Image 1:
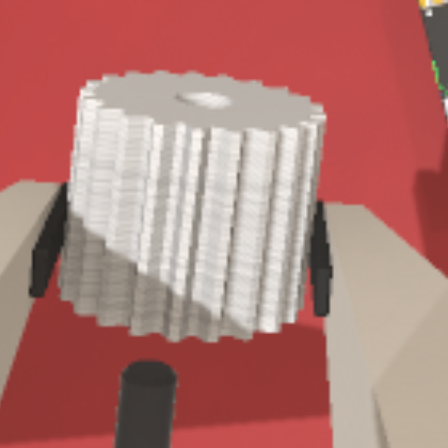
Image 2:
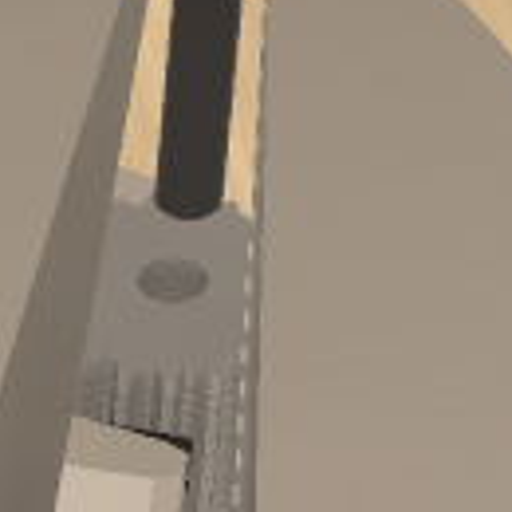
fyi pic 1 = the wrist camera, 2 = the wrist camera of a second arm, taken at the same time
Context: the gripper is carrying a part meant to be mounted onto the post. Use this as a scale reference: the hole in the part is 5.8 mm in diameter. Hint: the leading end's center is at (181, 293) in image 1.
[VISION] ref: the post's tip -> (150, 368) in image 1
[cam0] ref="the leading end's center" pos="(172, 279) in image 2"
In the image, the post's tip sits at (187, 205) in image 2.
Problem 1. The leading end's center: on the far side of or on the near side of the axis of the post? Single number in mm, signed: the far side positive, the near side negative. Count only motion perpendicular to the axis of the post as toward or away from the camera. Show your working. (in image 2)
Image 2: leading end at (172, 279), post at (187, 205)
Image 1: leading end at (181, 293), post at (150, 368)
Let g be the gap along the axis, d the offset away from image 2's camera, and s the offset to the right in image 2
s ≈ -0.7 mm
In image 2 it looks 5.6 mm out along the axis: 0.85 g - 0.53 d = 5.6
In image 1 it looks 2.3 mm across the axis (right is positive): 0.98 d + 0.22 s = 2.3
Solving: g = 8.1 mm, d = 2.5 mm
Final answer: +2.5
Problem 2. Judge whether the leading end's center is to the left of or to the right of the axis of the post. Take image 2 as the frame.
Left
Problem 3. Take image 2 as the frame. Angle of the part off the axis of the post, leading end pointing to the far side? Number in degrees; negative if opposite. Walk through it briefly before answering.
Leading end at (172, 279)
10 mm back along its center line: (163, 391)
If it were straight, that would be at (162, 392)
The difference has a component of 1.0 px to the far side
At about 8.38 px/mm, that's 1.0 / 8.38 = 0.1 mm
Its back end leans asin(0.1 / 10) = 1° that way, so its leading end points to the near side
Final answer: -1
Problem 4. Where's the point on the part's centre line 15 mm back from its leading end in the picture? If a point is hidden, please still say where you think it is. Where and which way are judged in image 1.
(199, 142)
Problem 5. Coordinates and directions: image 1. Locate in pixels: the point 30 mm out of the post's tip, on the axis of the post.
(181, 67)
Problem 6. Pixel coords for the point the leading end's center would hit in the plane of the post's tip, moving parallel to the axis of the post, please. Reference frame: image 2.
(181, 186)
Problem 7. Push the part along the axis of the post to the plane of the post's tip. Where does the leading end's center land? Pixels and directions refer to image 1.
(172, 375)
